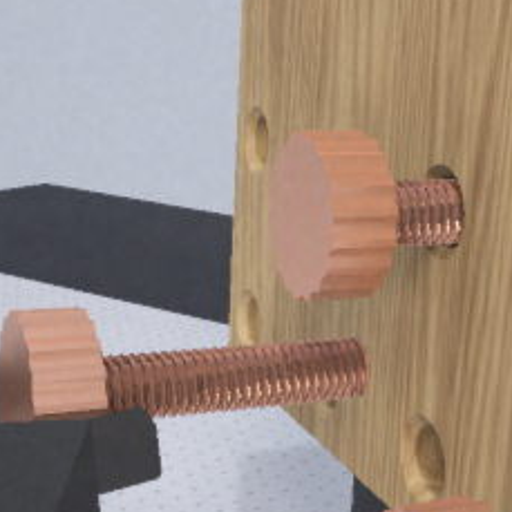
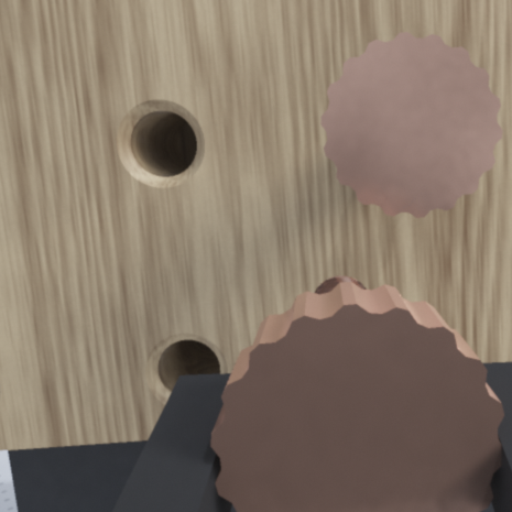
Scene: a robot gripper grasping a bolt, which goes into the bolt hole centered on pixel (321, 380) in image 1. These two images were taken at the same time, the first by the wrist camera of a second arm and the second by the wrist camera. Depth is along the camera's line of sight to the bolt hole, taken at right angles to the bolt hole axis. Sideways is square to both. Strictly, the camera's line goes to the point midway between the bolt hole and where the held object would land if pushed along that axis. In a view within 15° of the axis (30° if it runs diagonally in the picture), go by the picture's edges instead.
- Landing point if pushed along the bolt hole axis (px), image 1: (393, 363)
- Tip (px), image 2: (341, 304)
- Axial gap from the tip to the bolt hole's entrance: 7.9 mm
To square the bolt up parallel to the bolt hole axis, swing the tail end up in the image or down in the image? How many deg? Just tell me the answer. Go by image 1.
0°
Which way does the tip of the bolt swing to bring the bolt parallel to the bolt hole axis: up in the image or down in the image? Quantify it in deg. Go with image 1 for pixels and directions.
0°
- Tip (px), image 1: (357, 367)
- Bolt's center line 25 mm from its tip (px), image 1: (236, 377)
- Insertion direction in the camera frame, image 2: [-0.04, -0.17, 0.98]
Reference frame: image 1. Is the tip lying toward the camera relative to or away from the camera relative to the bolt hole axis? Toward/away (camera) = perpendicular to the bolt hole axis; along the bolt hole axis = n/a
Toward
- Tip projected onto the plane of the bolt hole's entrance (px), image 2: (341, 295)
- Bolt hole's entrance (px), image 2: (186, 372)
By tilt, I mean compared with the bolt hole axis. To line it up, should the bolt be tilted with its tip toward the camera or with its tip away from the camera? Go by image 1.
Tilt it 3° with its tip toward the camera.
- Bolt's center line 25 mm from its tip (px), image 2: (346, 339)
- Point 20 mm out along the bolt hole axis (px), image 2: (158, 411)
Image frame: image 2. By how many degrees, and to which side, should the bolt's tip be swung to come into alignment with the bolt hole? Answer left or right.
2 degrees, right
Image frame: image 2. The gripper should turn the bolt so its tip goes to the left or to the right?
So the tip goes to the right.
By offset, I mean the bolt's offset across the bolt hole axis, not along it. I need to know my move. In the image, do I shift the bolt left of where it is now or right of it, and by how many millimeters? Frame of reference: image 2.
Left of it, 22.3 mm
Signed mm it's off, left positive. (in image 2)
-22.3 mm
